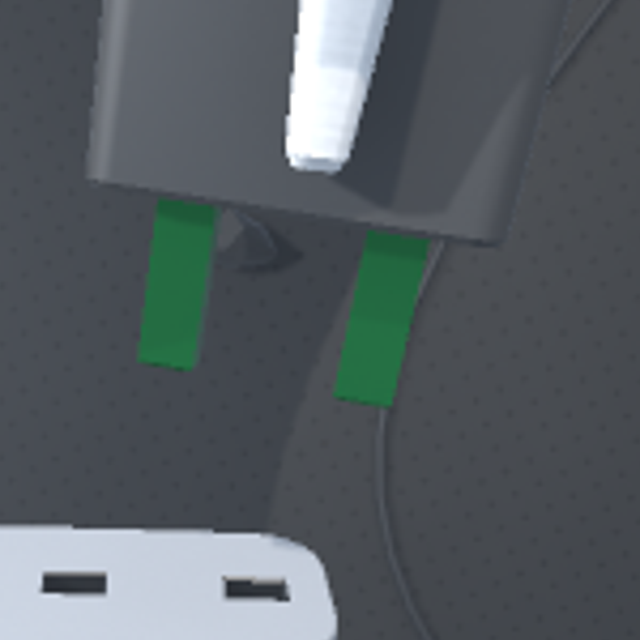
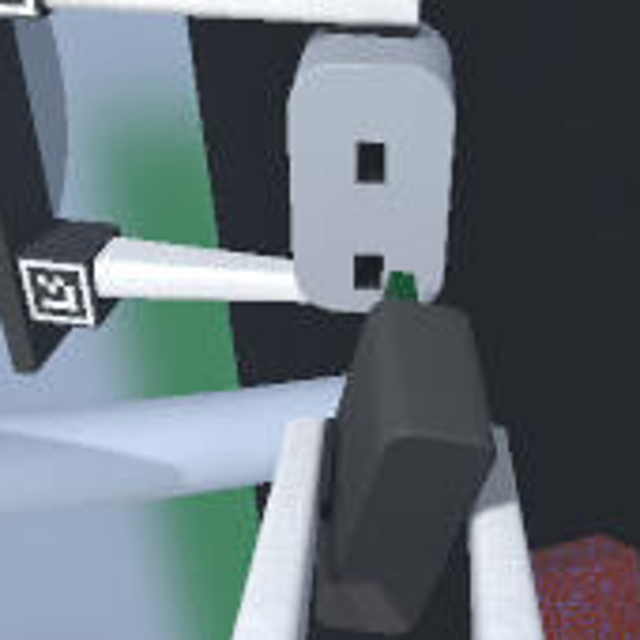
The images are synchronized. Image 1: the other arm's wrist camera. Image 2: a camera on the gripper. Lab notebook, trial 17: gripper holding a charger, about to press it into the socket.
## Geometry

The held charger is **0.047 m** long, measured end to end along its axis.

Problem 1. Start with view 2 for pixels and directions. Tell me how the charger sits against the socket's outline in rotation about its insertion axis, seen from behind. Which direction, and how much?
Clockwise, 14 degrees

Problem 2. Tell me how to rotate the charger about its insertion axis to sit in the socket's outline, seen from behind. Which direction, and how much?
Counterclockwise, 14 degrees

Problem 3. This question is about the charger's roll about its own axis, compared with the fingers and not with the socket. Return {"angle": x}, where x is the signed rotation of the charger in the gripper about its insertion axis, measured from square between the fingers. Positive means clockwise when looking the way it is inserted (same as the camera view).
{"angle": 15}

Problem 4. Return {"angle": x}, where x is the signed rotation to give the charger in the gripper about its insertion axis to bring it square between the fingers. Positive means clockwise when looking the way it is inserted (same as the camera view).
{"angle": -15}

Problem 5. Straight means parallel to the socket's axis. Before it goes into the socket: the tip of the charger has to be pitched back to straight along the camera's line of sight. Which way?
Away from the lens

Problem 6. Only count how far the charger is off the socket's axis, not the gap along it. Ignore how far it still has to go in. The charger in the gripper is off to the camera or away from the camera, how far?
Away from the camera, 9.8 mm.

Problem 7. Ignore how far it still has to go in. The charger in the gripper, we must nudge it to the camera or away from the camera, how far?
To the camera, 9.8 mm.

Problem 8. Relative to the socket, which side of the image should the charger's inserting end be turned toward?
Right

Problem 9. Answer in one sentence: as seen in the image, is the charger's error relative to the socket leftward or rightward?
Its error is rightward.
